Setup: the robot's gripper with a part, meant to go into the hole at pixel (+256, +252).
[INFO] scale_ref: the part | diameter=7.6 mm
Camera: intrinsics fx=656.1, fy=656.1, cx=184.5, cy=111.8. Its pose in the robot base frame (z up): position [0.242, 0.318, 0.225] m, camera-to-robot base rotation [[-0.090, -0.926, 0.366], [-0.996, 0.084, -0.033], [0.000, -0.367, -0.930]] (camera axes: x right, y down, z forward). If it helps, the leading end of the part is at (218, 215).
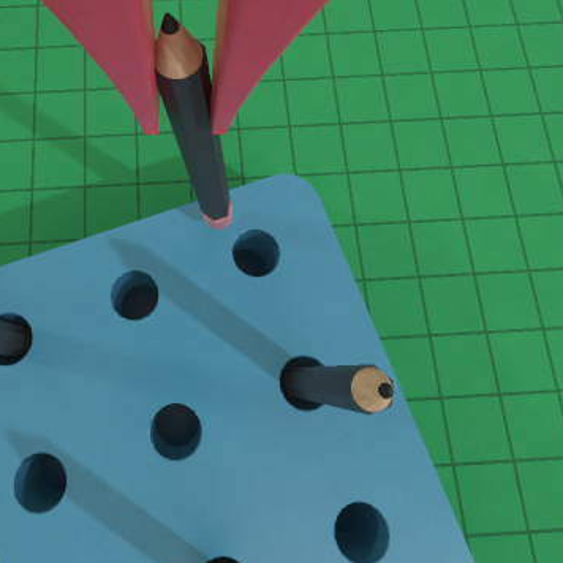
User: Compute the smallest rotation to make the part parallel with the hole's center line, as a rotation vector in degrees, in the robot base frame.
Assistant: [6, -1, 0]

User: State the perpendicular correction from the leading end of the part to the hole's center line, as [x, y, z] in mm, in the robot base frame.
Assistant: [-9.5, -9.4, 0.0]
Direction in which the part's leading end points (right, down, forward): [0.10, 0.36, 0.93]

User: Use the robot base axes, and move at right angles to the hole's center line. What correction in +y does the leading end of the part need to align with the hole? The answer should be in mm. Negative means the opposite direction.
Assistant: -9.4

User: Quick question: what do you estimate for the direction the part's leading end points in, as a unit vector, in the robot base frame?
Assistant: [-0.01, -0.10, -0.99]

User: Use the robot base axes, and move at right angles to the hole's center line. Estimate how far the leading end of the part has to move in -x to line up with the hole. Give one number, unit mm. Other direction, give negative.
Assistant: 9.5

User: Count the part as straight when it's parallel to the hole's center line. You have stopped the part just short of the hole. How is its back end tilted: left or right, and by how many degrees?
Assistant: Left, 6°

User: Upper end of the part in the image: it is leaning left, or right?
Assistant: left
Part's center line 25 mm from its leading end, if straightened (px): (223, 191)

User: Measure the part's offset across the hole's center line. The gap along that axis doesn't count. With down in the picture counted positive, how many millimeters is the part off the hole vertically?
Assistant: -8.6 mm
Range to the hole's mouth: 18.0 cm
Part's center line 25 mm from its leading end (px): (212, 191)
